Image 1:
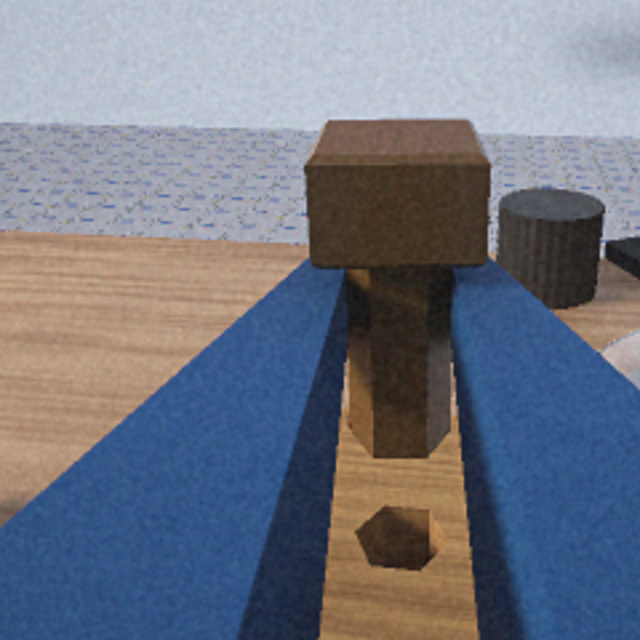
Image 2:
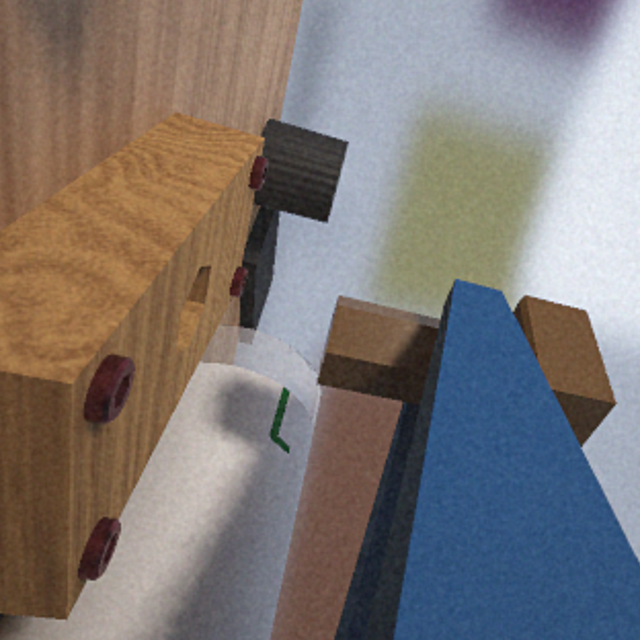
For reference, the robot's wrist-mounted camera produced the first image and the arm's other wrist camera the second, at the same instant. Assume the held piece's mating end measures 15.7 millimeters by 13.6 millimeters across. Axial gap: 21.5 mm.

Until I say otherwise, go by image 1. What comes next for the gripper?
Turn the held piece 8 deg clockwise, as seen from its tail end. Then slide it straight in.
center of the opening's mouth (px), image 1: (401, 536)
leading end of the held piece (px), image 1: (400, 431)
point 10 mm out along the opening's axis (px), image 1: (400, 489)
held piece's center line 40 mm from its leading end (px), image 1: (398, 185)
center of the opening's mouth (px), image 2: (194, 308)
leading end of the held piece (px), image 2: (327, 337)
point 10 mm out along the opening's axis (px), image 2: (258, 322)
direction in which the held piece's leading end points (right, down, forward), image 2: [-0.94, -0.25, -0.22]
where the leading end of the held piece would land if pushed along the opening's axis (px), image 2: (194, 308)
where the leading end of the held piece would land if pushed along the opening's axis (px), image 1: (401, 536)
